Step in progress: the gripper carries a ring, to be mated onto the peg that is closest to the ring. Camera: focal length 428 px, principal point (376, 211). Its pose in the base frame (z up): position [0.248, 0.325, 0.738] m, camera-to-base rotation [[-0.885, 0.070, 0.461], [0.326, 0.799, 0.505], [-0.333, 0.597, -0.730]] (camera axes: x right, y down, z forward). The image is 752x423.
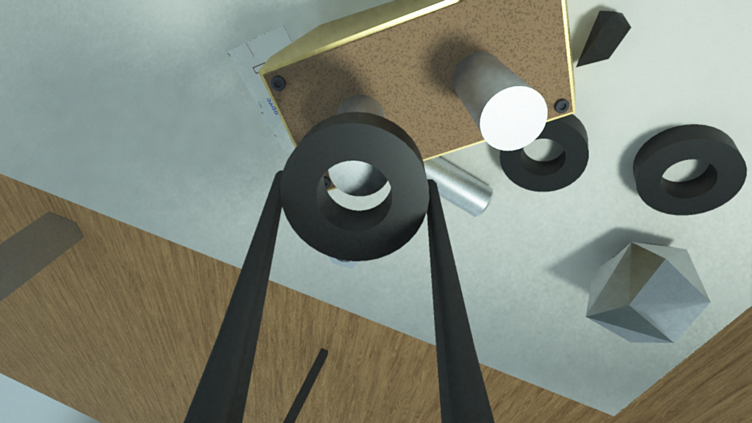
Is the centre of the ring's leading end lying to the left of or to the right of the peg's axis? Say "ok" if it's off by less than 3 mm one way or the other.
ok
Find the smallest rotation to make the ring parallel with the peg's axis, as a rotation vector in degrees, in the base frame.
[-7, -1, -3]
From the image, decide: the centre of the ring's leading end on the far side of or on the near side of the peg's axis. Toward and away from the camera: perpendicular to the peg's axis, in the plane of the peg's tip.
far side
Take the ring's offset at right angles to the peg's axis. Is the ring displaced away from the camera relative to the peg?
Yes
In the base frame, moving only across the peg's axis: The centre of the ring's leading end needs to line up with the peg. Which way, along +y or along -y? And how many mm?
0.9 mm -y
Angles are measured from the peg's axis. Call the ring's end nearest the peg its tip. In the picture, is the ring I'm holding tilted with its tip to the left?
No
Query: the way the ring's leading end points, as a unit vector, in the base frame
[0.36, 0.14, -0.92]
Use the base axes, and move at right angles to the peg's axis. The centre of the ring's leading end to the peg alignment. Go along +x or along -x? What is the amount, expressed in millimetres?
0.8 mm -x
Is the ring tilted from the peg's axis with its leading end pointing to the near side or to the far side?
far side
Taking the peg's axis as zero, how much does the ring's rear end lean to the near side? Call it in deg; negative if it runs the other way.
+7
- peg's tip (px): (359, 169)
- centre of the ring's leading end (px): (358, 179)
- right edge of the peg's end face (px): (390, 170)
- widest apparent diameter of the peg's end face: 62 px
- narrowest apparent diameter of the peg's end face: 56 px
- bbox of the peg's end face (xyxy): [328, 140, 390, 196]
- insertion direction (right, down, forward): [-0.02, -0.53, 0.85]
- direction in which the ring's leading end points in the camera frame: [0.03, -0.42, 0.91]
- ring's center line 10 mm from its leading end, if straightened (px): (357, 192)
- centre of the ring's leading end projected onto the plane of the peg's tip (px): (358, 172)
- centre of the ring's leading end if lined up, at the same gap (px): (359, 176)
